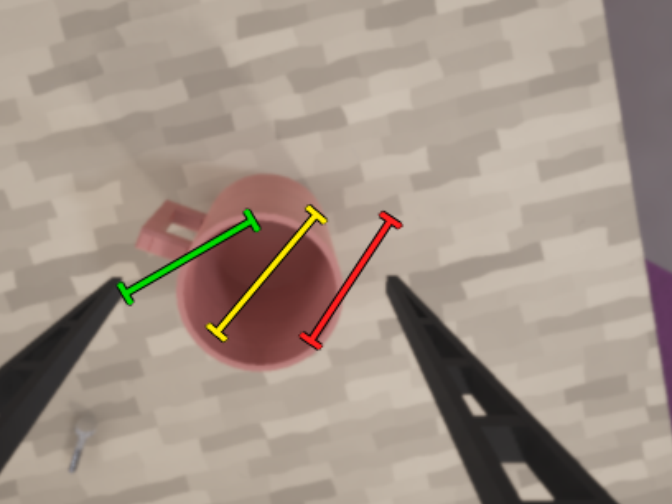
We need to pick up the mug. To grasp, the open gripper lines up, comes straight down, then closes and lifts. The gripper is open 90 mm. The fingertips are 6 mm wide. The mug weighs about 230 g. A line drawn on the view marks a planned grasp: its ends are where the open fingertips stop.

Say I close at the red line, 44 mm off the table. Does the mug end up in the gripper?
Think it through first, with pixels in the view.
Open fingertips: (310, 340) and (390, 220)
Way in: clear.
Between the pads: nothing. They close 6 mm to the side of it.
Answer: No.
